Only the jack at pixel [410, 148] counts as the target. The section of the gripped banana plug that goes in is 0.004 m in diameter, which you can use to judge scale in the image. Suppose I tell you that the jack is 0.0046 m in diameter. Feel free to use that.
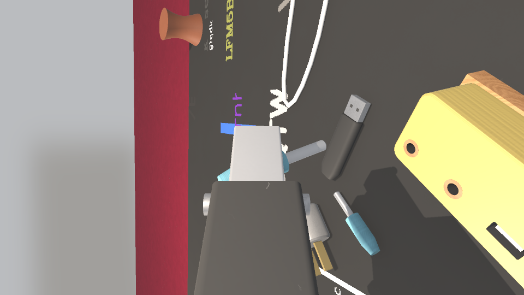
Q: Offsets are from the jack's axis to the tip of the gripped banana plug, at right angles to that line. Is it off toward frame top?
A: Yes

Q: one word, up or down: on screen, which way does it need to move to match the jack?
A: down

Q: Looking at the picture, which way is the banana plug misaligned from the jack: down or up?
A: Up

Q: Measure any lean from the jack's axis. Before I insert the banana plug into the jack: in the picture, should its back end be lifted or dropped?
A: Lifted

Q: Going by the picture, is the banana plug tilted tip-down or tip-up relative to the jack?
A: tip-up

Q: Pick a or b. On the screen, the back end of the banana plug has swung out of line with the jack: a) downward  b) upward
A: a
